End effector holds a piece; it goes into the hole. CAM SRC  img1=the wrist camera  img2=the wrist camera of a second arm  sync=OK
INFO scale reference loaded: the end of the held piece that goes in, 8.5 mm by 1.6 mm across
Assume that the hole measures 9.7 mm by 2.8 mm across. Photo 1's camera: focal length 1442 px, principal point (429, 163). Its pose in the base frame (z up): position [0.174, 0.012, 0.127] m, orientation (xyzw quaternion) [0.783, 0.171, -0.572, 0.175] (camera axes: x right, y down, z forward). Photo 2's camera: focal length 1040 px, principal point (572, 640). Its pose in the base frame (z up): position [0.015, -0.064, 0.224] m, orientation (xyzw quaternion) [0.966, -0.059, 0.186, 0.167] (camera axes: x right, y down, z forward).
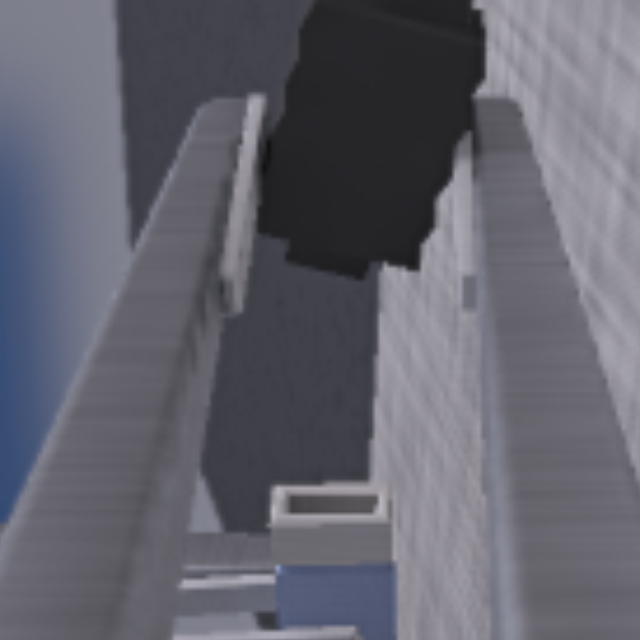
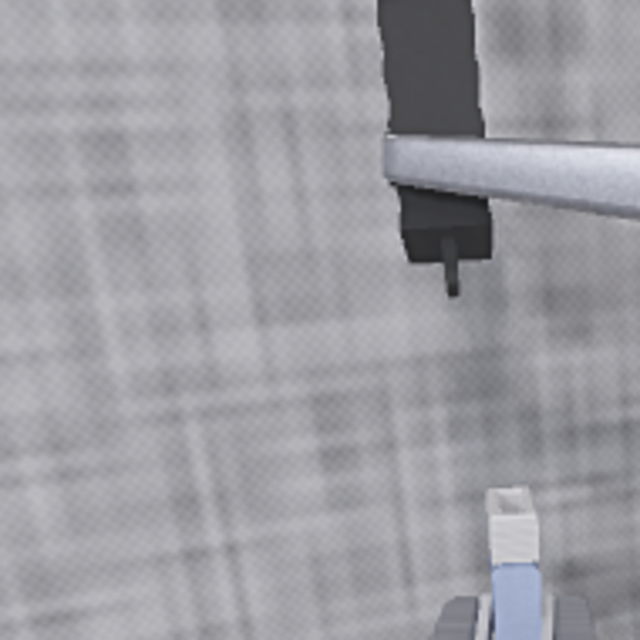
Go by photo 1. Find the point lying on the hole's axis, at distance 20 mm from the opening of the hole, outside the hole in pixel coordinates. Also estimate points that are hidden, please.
(323, 352)
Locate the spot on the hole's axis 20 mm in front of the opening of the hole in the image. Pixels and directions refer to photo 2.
(503, 344)
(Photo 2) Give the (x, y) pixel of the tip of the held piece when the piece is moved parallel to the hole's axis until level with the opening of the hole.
(467, 502)
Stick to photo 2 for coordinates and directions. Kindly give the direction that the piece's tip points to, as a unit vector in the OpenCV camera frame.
[0.09, 0.99, 0.14]
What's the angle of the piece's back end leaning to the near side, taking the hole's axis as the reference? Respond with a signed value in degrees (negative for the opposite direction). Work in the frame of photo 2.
-17
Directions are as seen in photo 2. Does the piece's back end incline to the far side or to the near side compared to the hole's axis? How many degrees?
17° to the far side
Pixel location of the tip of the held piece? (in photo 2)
(453, 291)
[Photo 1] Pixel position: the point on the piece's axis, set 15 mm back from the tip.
(361, 142)
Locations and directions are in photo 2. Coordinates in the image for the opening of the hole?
(510, 500)
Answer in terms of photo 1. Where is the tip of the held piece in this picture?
(324, 267)
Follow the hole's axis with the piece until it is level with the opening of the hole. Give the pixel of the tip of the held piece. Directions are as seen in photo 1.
(336, 465)
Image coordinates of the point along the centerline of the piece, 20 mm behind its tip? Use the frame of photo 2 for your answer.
(435, 115)
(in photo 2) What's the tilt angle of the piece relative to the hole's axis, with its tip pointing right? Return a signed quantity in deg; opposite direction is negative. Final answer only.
2
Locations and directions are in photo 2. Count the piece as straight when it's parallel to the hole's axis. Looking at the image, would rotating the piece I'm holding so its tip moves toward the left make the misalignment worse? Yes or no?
No
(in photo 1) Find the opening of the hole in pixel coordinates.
(332, 501)
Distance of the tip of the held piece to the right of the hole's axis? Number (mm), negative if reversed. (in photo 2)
-5.8
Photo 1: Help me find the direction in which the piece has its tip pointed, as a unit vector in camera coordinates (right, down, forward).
[-0.28, 0.86, 0.44]
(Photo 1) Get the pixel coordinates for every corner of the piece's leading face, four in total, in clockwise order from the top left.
(286, 254), (362, 273), (362, 280), (285, 262)
